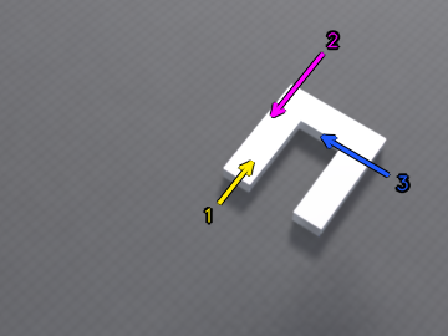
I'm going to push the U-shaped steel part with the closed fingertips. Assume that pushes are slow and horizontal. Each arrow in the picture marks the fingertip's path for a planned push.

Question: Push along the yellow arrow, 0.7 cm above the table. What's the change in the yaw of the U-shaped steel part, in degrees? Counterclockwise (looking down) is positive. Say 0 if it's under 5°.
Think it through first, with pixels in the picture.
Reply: The push goes from (219, 202) to (251, 163).
In the picture, it goes mostly up.
The center of mass is at (309, 152).
The push's line passes left of the center of mass.
Pushing up, left of the center of mass, turns it clockwise.
Answer: -12
